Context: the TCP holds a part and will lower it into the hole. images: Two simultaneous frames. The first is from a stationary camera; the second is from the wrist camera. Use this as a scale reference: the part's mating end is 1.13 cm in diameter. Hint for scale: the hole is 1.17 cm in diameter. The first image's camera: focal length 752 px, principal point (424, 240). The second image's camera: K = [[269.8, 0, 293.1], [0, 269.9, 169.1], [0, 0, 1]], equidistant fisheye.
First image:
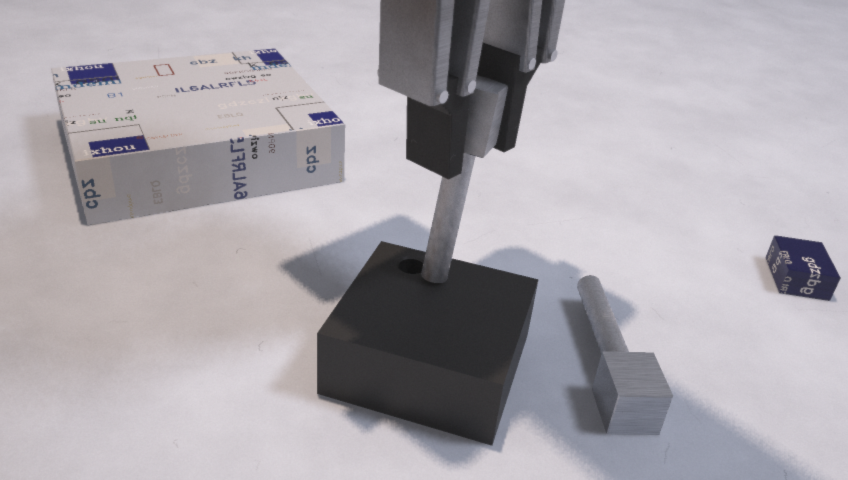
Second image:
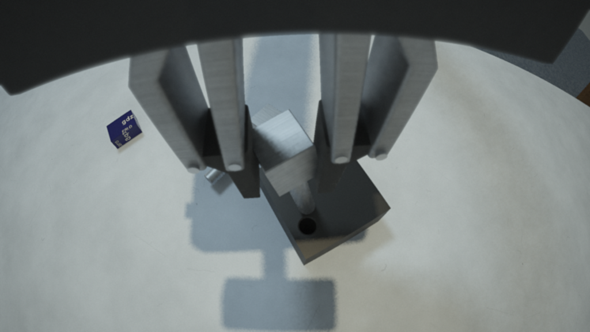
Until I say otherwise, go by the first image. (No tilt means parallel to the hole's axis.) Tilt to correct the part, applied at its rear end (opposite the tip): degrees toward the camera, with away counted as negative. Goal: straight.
9°
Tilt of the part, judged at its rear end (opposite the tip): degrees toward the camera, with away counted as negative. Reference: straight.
-9°
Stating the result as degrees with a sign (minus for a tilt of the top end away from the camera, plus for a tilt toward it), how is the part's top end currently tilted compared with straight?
-9°
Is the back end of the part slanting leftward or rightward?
It slants rightward.
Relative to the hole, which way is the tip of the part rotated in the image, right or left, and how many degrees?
Left, 6 degrees
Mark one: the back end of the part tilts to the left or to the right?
right
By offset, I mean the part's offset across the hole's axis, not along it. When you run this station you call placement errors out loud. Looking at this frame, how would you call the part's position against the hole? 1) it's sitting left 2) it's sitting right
2
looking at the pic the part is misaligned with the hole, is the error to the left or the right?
to the right
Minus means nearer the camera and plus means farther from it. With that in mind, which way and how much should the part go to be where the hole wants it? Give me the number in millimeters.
+9 mm
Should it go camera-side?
No.
